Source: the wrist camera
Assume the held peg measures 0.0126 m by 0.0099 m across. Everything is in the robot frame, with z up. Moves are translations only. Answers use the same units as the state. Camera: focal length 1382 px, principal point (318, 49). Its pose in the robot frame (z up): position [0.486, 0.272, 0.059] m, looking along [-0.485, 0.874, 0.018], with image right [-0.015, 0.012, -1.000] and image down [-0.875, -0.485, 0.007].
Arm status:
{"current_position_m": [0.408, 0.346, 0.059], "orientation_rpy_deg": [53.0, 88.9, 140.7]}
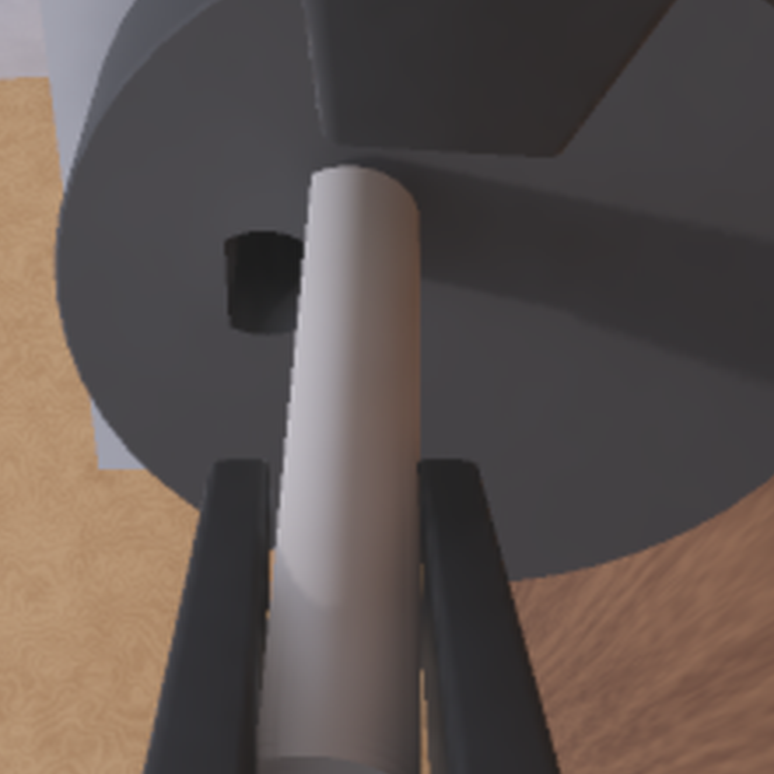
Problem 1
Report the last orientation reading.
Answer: [53.0, 88.9, 140.7]
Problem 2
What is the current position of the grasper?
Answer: [0.408, 0.346, 0.059]
